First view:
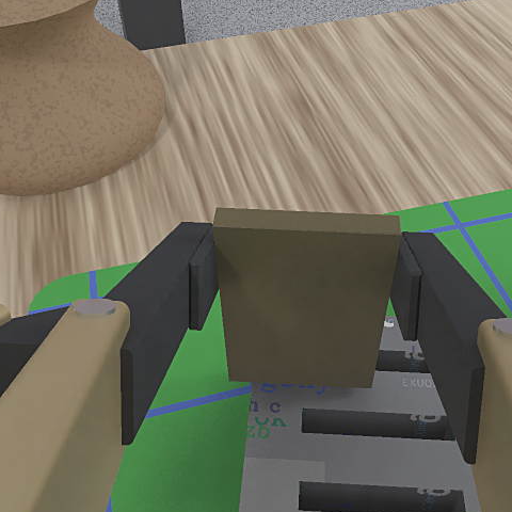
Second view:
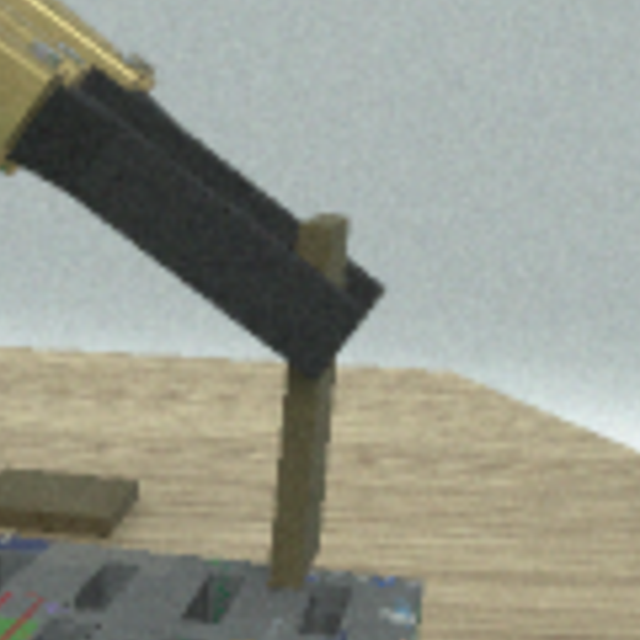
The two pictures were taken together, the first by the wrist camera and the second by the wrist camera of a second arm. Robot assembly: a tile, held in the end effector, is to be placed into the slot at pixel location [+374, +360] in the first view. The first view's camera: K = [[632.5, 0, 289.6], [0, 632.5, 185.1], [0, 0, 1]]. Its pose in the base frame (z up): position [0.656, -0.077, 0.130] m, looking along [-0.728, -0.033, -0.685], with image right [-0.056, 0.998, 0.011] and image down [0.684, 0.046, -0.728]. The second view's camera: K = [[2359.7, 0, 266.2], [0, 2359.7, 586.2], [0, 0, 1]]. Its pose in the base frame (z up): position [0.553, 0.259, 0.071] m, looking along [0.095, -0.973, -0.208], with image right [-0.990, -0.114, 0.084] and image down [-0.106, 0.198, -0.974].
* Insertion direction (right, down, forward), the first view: [-0.01, 0.73, 0.69]

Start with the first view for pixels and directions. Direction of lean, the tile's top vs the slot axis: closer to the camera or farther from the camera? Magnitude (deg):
0 degrees
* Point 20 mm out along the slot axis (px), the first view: (383, 308)

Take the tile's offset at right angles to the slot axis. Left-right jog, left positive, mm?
-16.2 mm

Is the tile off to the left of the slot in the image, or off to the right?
It's off to the left.
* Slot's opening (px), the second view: (325, 609)
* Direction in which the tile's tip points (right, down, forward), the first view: [-0.01, 0.73, 0.69]

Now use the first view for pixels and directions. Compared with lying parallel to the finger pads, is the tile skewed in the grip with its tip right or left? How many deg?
0 degrees
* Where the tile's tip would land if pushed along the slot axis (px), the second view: (293, 580)
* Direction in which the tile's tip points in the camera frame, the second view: [-0.08, 0.97, 0.21]
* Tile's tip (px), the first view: (300, 375)
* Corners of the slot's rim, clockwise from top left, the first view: (304, 346), (443, 353), (446, 374), (303, 367)
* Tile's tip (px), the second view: (294, 568)
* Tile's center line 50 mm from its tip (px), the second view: (325, 223)
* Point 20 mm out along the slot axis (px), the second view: (338, 467)
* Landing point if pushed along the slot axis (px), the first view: (300, 380)

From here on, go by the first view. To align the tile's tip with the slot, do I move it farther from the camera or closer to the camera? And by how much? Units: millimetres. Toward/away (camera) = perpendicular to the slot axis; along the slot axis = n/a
Farther, 8.0 mm

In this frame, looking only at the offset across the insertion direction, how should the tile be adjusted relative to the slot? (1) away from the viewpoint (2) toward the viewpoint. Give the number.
1
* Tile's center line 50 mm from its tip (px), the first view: (306, 222)
